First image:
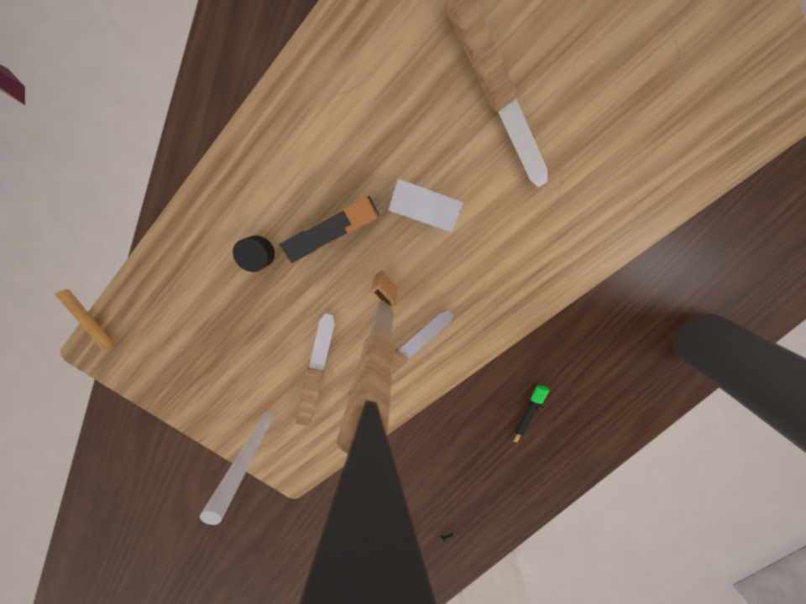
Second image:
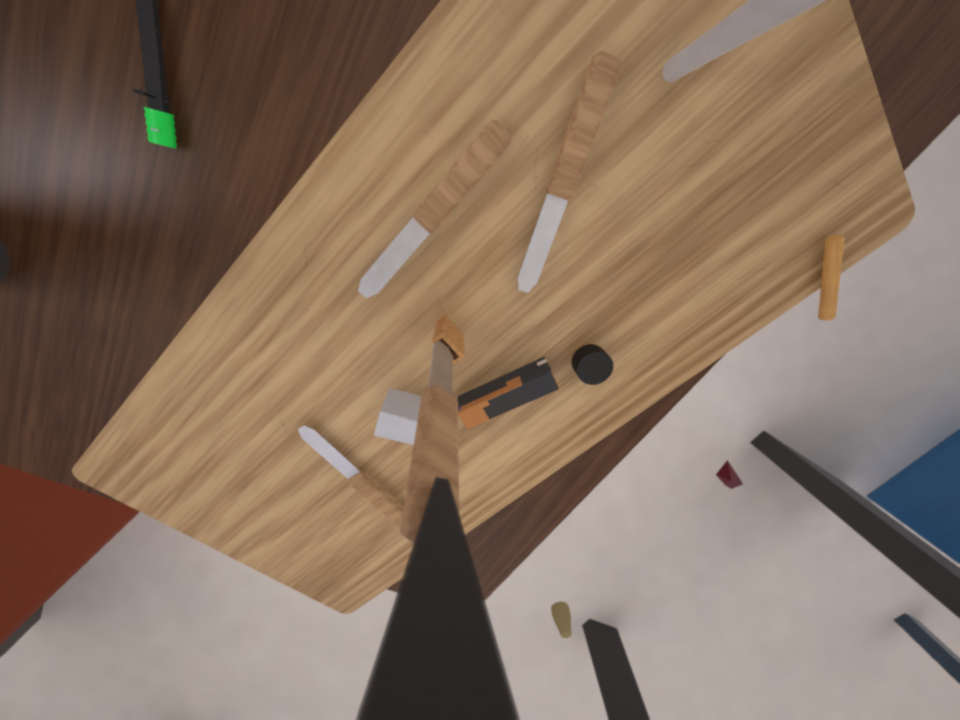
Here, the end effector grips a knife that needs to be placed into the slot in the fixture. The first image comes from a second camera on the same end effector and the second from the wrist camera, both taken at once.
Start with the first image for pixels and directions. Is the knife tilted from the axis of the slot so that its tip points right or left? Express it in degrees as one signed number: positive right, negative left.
+1
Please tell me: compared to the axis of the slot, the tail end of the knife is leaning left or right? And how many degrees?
left, 1°
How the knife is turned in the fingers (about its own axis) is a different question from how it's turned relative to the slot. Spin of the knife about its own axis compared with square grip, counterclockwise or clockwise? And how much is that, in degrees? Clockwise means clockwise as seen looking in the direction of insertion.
clockwise, 28°
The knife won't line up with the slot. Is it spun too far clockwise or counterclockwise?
It's spun 7° too far counterclockwise.
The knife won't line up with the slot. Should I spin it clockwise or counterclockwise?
Spin it 7° clockwise.
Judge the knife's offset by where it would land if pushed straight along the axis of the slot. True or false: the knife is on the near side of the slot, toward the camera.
False
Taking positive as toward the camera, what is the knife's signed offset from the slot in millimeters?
-3.4 mm
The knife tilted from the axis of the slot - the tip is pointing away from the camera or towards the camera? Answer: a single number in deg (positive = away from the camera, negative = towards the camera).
+1
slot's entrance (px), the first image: (383, 298)
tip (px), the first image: (386, 303)
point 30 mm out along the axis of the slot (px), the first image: (380, 315)
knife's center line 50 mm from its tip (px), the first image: (381, 334)
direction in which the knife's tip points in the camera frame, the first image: [0.01, -0.35, 0.93]
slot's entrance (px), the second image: (448, 349)
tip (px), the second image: (443, 344)
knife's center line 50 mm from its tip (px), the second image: (440, 386)
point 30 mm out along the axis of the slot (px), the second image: (446, 371)
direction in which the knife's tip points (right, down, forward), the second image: [-0.07, -0.44, 0.90]
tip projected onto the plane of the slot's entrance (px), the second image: (443, 343)
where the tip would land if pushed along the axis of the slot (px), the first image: (386, 303)
